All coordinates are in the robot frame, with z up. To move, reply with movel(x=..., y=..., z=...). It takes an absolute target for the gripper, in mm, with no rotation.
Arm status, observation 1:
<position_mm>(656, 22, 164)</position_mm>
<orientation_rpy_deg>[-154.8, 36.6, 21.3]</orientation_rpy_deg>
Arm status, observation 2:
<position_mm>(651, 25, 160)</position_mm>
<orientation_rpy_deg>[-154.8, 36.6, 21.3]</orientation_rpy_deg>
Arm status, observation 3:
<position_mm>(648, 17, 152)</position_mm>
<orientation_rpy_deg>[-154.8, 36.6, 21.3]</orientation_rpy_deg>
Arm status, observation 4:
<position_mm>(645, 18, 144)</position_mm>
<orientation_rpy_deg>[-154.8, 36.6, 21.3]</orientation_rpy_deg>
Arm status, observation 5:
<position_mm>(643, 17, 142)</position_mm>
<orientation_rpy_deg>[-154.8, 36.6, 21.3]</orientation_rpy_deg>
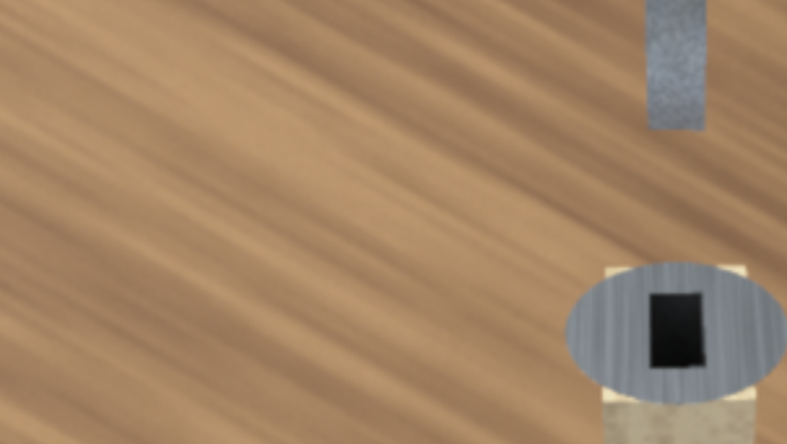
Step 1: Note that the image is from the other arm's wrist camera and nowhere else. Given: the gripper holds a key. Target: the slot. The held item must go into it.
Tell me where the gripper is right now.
(643, 17, 142)
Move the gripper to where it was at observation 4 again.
movel(x=645, y=18, z=144)
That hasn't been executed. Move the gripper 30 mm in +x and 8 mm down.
movel(x=673, y=17, z=134)
